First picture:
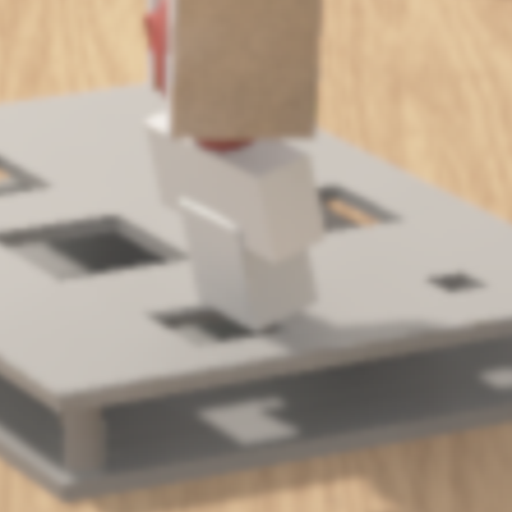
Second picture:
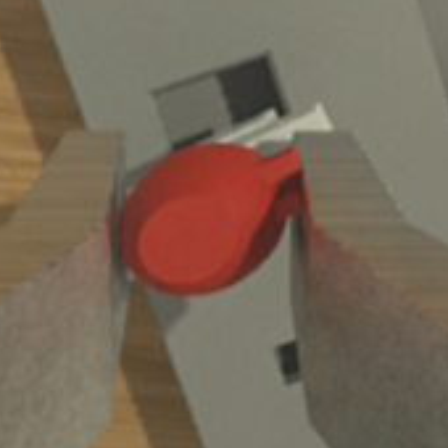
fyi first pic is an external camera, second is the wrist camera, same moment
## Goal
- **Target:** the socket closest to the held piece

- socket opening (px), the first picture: x=216, y=322
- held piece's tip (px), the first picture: x=258, y=302
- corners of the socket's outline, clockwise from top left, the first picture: x=149, y=314, x=232, y=300, x=283, y=330, x=200, y=344
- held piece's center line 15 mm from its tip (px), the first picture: x=238, y=202
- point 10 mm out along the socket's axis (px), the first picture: x=214, y=249
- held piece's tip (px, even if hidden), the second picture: x=242, y=165
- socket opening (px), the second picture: x=223, y=118
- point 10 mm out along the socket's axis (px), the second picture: x=227, y=139
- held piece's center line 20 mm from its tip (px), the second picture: x=223, y=191
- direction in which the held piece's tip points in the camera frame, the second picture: [0.14, 0.01, 0.99]
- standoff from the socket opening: 2 mm
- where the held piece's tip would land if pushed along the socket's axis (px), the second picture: x=241, y=161
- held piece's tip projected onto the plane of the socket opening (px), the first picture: x=258, y=314

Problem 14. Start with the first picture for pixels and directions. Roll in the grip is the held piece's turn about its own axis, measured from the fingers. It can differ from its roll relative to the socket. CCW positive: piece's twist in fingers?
+26°

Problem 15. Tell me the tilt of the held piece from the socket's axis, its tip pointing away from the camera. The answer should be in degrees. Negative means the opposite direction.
10

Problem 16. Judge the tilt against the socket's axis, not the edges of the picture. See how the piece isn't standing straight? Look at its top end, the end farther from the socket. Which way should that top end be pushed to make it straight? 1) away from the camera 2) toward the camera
1

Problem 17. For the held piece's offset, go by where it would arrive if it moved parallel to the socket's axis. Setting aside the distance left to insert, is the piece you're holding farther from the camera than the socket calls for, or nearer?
Farther

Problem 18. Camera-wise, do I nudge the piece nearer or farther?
nearer

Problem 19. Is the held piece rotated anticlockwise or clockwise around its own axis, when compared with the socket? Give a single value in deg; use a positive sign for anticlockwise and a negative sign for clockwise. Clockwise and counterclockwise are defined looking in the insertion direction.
8

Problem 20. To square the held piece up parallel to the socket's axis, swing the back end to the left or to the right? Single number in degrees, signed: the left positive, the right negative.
-8

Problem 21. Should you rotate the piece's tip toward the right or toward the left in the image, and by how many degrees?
Toward the left, 8°

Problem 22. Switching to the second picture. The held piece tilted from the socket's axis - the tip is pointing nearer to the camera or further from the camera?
further
